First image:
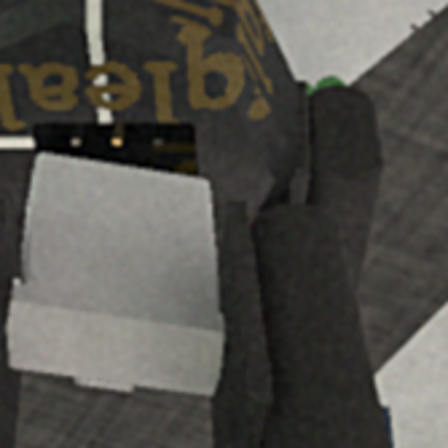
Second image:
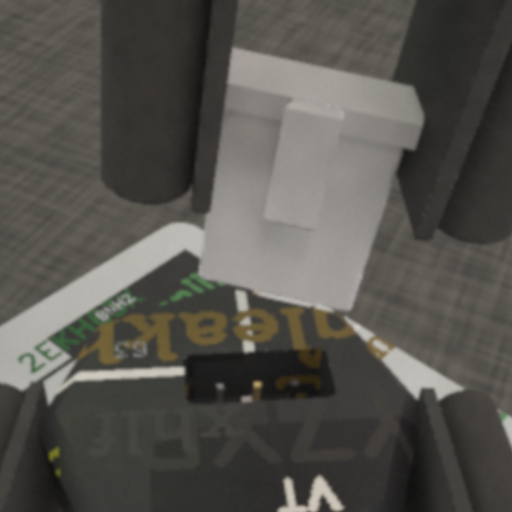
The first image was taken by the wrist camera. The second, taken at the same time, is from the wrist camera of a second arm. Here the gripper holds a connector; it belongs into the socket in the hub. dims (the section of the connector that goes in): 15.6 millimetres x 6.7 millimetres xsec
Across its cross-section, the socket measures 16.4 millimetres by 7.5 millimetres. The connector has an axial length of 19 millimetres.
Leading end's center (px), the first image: (117, 193)
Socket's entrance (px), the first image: (115, 151)
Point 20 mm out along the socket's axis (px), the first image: (87, 297)
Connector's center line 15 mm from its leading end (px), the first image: (116, 309)
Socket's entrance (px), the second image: (258, 375)
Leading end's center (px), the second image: (278, 277)
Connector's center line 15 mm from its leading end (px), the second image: (309, 136)
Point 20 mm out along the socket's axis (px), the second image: (271, 222)
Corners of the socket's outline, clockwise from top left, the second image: (182, 354), (325, 347), (337, 396), (186, 404)
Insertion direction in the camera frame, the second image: [-0.02, 0.61, 0.79]
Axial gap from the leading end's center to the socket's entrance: 10.6 mm
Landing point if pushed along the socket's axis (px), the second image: (270, 350)
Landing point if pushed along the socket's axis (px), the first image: (130, 121)
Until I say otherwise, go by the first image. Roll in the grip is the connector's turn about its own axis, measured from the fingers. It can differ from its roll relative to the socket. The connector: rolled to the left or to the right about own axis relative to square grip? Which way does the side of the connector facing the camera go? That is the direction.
Right
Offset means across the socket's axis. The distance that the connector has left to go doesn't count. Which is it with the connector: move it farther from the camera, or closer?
Move it farther from the camera, 4.1 mm.
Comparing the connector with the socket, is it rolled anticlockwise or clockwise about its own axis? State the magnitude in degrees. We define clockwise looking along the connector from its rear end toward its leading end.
Clockwise, 17°
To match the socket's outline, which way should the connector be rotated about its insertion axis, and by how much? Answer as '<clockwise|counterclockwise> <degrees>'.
counterclockwise 17
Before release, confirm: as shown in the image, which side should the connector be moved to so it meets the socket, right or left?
Left
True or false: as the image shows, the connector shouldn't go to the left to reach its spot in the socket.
False
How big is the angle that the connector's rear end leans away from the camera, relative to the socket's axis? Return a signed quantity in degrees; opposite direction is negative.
-4
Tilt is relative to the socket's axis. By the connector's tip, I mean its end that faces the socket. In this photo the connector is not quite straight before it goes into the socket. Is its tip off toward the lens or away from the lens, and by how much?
Away from the lens, 4°
